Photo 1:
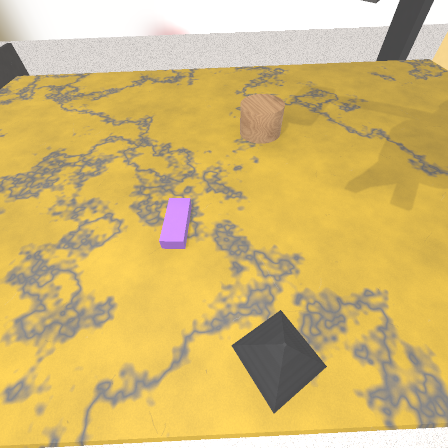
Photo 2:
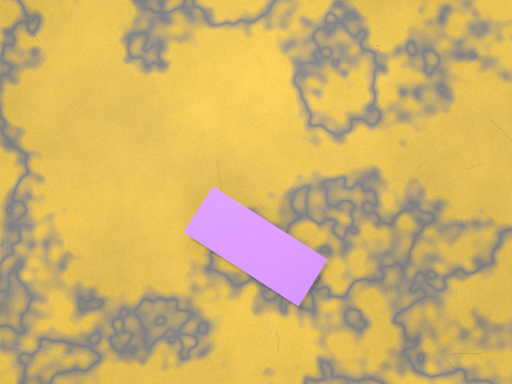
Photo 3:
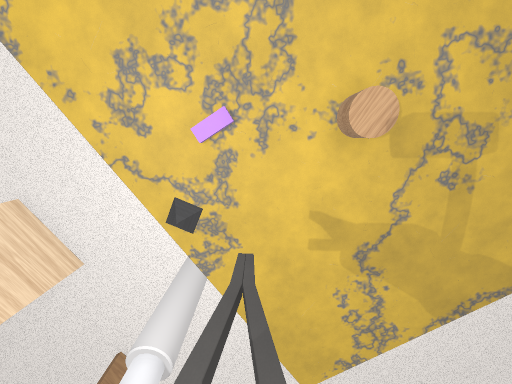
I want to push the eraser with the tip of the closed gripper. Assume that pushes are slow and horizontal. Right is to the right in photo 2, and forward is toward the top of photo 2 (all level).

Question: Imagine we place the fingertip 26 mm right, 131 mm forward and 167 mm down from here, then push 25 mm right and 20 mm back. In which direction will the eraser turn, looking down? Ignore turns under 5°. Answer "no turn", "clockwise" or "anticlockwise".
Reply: no turn
